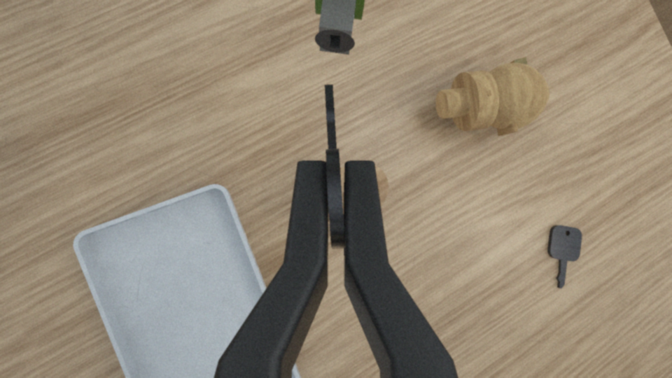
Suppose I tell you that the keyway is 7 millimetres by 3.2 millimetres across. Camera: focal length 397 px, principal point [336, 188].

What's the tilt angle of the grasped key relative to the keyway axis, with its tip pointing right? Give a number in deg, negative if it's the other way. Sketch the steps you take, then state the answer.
Tip at [328, 85]
30 mm back along its center line: [334, 185]
If it were straight, that would be at [314, 184]
The difference has a component of 19.5 px right
At about 3.56 px/mm, that's 19.5 / 3.56 = 5.5 mm
Its rear end leans asin(5.5 / 30) = 11° that way, so its tip points left
Answer: -11
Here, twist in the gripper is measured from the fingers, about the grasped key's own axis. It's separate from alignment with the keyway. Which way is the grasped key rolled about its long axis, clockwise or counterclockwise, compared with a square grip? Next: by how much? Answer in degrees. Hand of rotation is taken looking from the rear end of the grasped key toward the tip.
Counterclockwise, 1°
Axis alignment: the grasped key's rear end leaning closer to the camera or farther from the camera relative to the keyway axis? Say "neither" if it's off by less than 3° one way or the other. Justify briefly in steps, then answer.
If it were straight, the grasped key would be seen about 65° from end-on
It's seen about 65° from end-on
Its rear end leans 65 - 65 = 0°
Answer: neither
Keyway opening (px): [334, 41]
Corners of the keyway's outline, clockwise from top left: [329, 34], [340, 35], [339, 48], [329, 47]
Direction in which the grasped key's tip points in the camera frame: [-0.06, -0.98, 0.18]
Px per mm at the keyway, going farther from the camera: 1.8
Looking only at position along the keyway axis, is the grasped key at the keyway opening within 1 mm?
No
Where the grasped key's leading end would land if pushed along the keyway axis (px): [335, 40]
